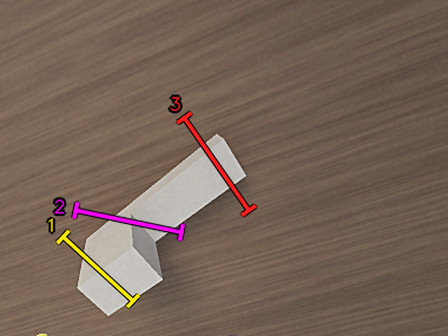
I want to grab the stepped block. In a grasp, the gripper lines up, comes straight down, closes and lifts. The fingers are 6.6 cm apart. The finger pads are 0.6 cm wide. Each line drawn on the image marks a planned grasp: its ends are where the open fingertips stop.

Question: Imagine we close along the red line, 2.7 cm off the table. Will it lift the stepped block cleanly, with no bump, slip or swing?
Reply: No
